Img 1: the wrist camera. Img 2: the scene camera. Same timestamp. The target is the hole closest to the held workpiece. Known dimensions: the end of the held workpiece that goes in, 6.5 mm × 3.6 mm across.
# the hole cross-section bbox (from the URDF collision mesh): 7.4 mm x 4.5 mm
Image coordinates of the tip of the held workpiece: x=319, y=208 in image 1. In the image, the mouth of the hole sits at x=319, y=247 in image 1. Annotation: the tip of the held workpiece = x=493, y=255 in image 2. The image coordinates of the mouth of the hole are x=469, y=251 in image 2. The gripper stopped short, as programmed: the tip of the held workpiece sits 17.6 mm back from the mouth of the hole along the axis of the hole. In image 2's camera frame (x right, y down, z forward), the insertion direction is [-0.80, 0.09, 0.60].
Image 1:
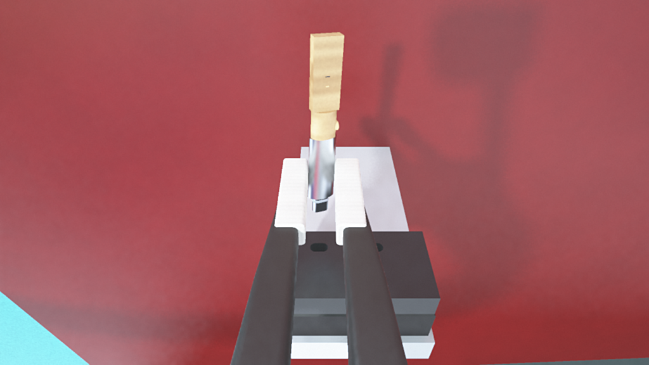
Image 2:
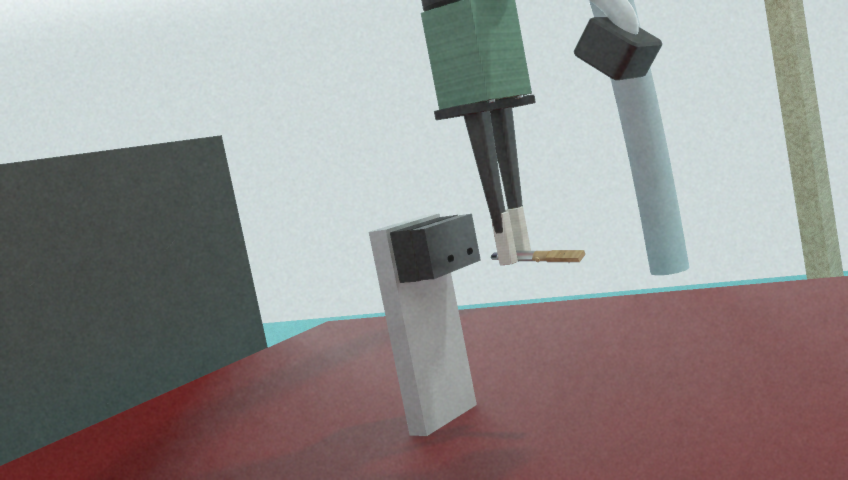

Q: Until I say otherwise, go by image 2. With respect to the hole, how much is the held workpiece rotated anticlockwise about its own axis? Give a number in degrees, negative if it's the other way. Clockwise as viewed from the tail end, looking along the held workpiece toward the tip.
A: 21
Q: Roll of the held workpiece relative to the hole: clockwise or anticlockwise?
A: anticlockwise
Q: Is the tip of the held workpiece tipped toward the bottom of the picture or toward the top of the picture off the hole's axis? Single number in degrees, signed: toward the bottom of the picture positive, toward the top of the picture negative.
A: -5
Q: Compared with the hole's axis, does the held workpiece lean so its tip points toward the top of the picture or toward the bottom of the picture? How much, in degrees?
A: up, 5 degrees
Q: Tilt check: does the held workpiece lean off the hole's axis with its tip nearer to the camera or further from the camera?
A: further
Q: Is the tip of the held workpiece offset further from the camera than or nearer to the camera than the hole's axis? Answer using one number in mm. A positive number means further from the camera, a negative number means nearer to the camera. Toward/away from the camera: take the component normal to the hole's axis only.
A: 0.2
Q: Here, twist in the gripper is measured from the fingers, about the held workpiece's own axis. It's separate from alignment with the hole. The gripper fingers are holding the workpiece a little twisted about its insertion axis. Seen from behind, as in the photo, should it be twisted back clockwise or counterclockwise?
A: Clockwise
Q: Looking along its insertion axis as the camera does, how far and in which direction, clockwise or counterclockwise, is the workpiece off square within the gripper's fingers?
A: It's 21° counterclockwise off square in the fingers.
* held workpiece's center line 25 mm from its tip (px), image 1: x=322, y=154
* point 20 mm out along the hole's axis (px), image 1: x=318, y=213
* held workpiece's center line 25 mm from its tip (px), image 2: x=526, y=256
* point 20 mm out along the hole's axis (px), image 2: x=495, y=248
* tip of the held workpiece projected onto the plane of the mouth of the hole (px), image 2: x=470, y=258
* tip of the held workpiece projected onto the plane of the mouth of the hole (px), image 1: x=320, y=238
